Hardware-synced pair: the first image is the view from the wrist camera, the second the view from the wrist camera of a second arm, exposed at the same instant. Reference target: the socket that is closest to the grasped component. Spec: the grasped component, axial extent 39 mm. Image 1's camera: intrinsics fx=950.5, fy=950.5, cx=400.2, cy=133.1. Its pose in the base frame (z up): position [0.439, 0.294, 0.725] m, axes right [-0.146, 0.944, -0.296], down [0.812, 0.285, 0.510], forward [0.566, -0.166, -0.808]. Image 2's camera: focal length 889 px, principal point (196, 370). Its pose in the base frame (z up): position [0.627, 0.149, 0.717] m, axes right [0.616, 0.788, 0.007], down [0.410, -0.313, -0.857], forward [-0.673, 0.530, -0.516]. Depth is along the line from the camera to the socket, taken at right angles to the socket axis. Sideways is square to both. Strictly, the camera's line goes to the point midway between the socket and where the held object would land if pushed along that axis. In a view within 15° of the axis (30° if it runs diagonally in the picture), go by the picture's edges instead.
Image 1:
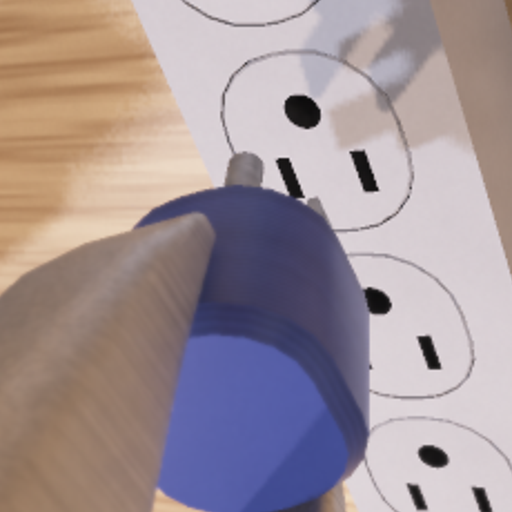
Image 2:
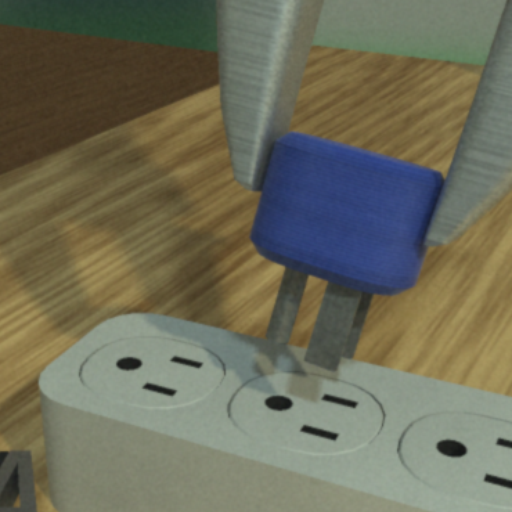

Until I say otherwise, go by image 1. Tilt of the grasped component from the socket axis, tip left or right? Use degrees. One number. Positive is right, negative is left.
-17
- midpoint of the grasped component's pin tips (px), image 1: (263, 197)
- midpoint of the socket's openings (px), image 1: (315, 146)
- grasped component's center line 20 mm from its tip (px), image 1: (247, 301)
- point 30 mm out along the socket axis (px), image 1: (224, 274)
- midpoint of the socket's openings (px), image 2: (305, 410)
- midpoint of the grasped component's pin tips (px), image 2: (304, 351)
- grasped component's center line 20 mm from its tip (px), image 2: (334, 252)
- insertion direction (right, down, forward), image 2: [-0.01, 0.86, 0.52]
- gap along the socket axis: 14 mm
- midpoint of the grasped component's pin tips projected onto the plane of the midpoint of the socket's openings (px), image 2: (299, 413)
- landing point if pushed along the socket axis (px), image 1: (303, 142)
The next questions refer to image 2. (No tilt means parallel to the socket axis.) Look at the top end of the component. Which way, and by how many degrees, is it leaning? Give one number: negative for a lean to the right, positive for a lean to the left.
-12°
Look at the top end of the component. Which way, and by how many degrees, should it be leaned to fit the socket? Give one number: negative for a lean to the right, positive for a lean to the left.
+12°
